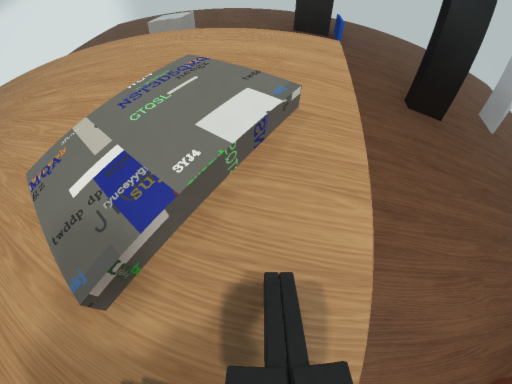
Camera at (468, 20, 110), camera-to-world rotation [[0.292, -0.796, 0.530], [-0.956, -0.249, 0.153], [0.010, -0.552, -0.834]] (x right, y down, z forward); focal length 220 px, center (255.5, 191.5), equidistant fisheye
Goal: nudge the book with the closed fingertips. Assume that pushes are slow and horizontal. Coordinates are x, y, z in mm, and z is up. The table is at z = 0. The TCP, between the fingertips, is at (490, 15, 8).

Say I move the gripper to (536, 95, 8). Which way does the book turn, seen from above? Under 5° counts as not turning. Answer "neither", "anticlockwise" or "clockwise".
neither
